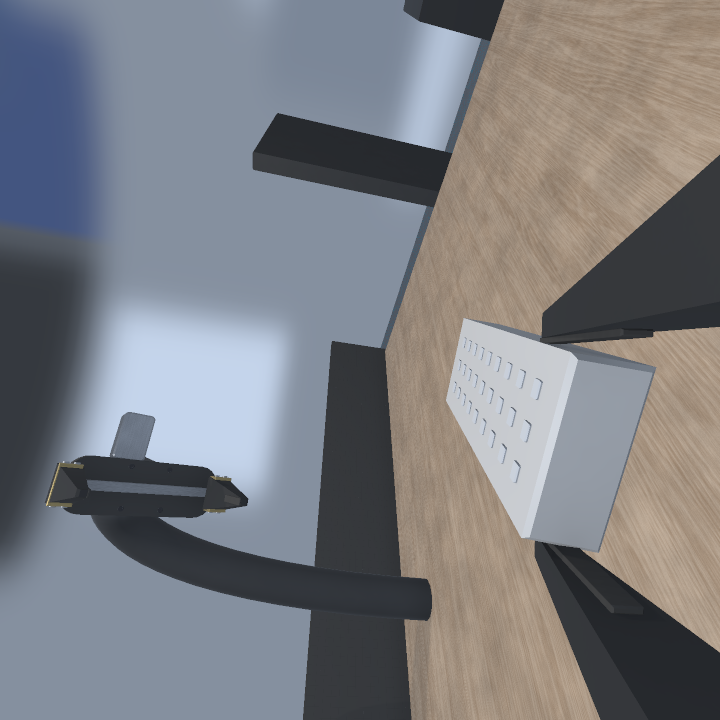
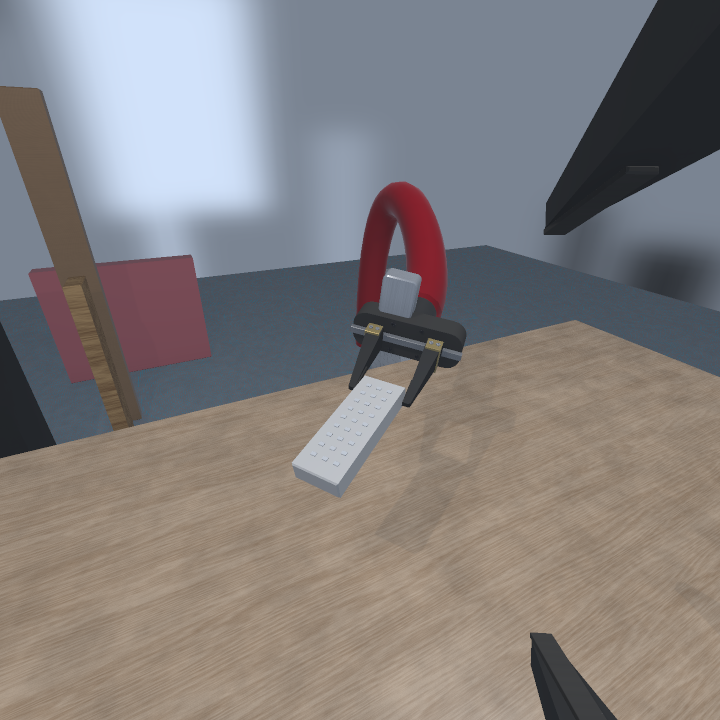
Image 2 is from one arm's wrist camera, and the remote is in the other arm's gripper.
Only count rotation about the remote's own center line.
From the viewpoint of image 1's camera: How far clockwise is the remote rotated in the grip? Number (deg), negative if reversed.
9
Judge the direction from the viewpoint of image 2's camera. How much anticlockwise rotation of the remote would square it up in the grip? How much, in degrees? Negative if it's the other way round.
-9
